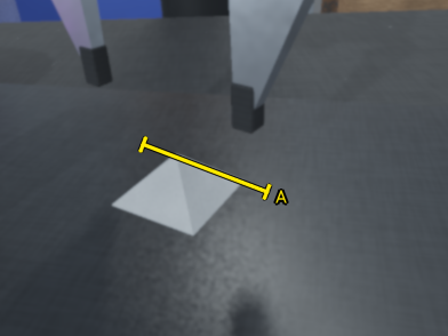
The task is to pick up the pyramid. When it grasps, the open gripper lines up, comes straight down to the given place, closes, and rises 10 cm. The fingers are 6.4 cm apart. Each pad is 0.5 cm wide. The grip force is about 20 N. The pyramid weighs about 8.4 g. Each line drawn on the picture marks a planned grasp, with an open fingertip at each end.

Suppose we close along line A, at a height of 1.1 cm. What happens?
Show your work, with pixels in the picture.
Open fingertips: (143, 144) and (266, 191)
Way in: clear.
The fingers overlap it by 0.4 cm from their tips.
They meet a corner or a slope.
That's too steep for friction to hold.
Answer: It slips out of the fingers as they lift.
